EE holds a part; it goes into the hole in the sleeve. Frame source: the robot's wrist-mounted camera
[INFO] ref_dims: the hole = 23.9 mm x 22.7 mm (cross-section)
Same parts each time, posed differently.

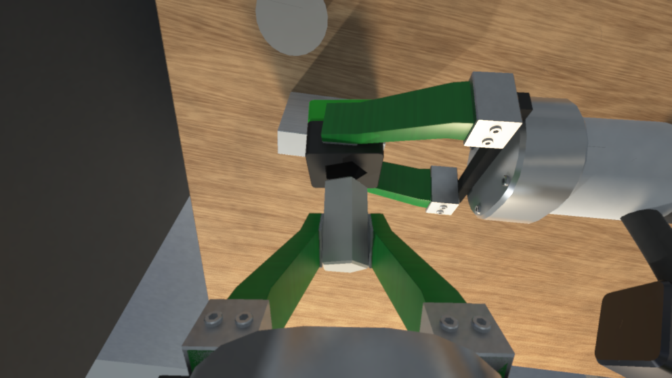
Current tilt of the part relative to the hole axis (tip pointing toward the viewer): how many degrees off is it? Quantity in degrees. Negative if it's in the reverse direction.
0

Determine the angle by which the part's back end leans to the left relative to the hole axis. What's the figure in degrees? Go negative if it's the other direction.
0
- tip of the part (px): (344, 185)
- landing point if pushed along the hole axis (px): (344, 172)
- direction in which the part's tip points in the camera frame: [0.02, -0.89, 0.45]
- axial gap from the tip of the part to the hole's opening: 7.9 mm

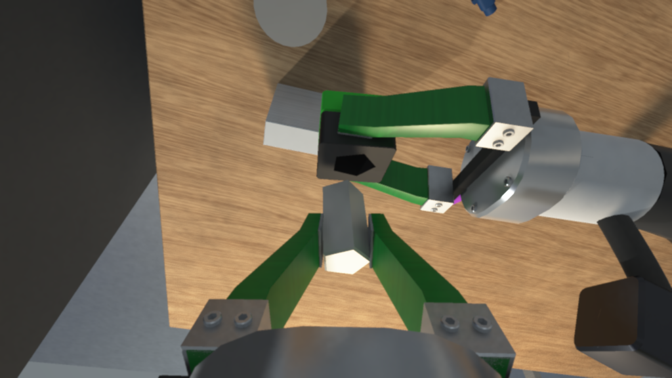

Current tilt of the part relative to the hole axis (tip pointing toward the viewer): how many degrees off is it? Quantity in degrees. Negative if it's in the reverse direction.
-18

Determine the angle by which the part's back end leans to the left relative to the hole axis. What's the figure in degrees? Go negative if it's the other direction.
-4
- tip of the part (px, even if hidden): (341, 193)
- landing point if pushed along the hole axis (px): (341, 172)
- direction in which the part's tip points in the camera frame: [-0.04, -0.71, 0.70]
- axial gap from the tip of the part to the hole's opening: 13.7 mm

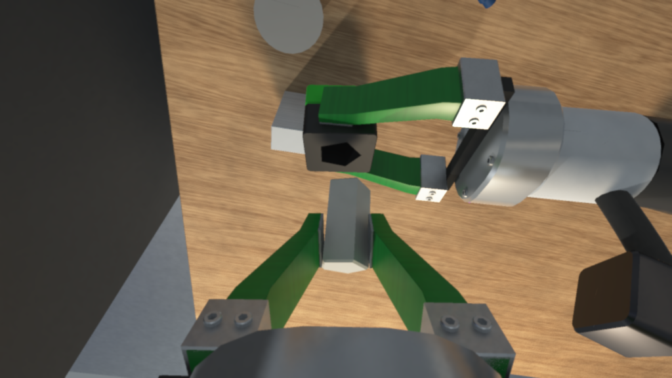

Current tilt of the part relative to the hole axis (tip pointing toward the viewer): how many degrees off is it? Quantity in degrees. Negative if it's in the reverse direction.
0

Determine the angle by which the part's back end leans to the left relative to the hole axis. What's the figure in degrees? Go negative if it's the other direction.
3
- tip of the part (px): (348, 186)
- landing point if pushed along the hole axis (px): (348, 154)
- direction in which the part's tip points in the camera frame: [0.08, -0.88, 0.48]
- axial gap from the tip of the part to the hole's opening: 20.6 mm

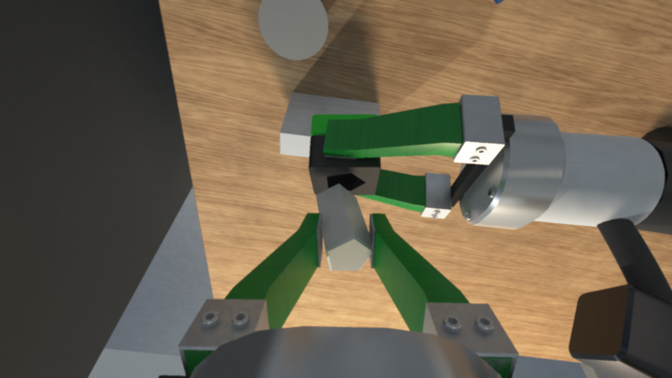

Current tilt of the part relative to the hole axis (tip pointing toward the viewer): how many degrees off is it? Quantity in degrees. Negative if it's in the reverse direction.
-32

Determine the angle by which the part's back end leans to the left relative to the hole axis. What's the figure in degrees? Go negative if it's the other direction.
-10
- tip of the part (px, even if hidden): (334, 200)
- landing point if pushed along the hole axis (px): (335, 180)
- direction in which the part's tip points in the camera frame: [-0.15, -0.55, 0.82]
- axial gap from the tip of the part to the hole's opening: 12.6 mm

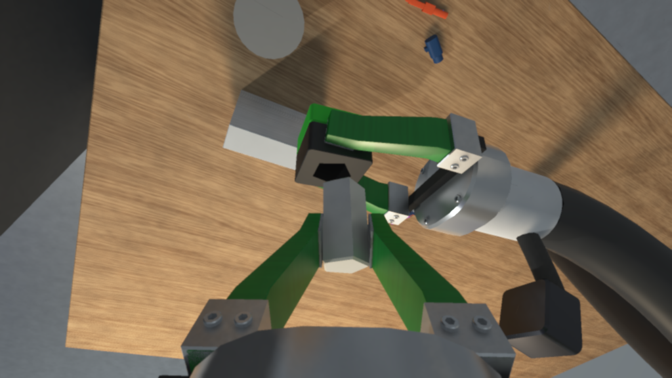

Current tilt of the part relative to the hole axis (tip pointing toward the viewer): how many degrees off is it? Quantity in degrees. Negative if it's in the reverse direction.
-2

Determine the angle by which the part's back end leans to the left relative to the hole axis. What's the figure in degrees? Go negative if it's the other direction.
-1
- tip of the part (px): (342, 188)
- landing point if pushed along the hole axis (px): (341, 159)
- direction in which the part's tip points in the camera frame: [-0.02, -0.85, 0.53]
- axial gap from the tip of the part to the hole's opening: 18.7 mm

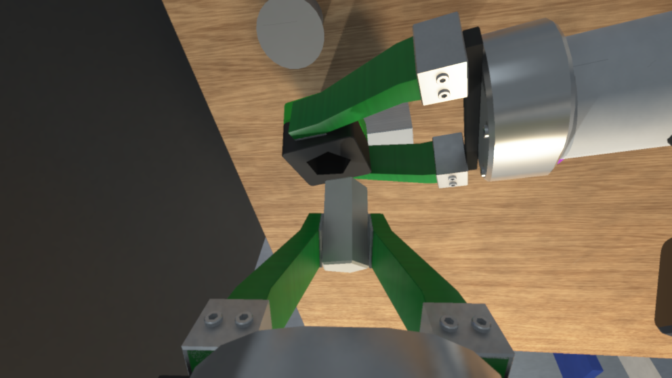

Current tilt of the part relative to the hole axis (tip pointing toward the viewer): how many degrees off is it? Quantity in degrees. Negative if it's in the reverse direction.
1

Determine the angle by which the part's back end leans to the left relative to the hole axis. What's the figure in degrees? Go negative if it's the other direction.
4
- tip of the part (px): (344, 185)
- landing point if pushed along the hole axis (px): (343, 166)
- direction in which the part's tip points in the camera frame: [0.02, -0.89, 0.45]
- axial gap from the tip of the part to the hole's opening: 12.0 mm

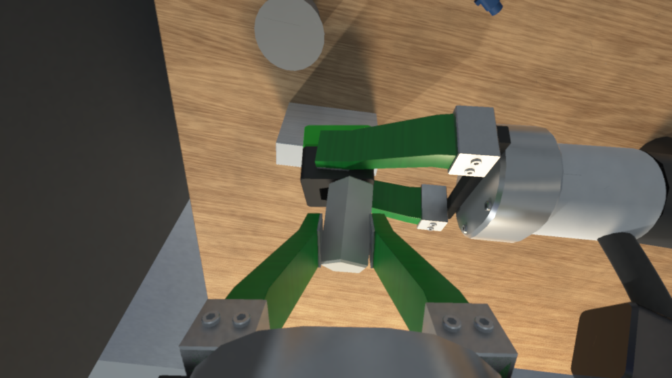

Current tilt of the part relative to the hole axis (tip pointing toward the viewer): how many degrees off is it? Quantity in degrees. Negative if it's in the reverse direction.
0

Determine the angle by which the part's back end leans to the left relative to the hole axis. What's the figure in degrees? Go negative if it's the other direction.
5
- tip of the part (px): (351, 186)
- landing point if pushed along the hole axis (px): (351, 183)
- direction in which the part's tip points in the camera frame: [0.11, -0.89, 0.45]
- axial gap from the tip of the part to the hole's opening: 1.3 mm

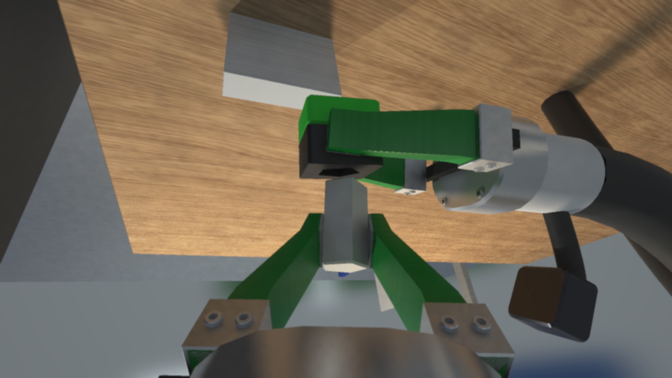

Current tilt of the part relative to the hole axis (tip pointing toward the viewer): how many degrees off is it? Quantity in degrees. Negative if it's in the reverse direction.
-18

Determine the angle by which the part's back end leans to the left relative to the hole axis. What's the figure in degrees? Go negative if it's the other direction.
3
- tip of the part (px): (344, 185)
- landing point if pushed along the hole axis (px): (343, 170)
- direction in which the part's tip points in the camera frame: [0.02, -0.89, 0.45]
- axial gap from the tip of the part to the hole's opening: 8.2 mm
